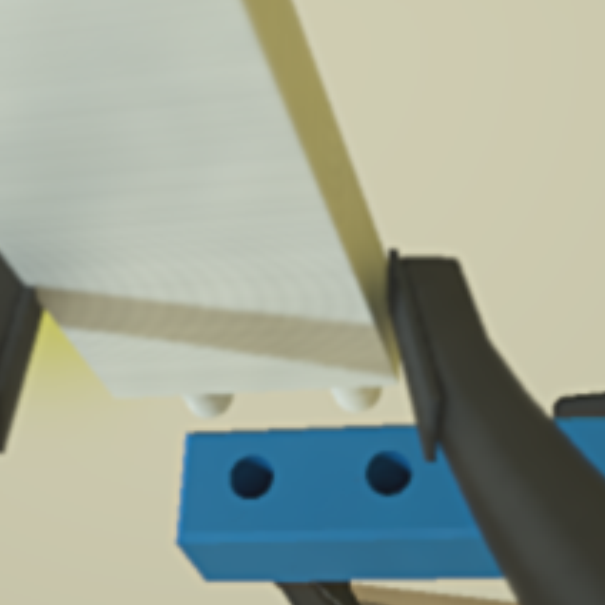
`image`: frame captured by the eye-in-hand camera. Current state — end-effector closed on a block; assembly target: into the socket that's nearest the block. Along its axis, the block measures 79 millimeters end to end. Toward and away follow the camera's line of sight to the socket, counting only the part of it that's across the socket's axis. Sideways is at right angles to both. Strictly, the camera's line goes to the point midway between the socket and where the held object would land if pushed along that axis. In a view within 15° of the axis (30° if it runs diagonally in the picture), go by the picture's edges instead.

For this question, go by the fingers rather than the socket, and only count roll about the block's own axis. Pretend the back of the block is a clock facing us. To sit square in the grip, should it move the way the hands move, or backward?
It should move backward, 4°.

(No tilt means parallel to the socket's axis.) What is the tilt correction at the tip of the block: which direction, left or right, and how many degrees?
Left, 2°

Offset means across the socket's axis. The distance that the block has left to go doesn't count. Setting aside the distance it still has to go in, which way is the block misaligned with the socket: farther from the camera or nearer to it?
Farther

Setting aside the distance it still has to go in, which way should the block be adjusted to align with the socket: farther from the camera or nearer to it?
Nearer

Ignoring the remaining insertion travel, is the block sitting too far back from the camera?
Yes.
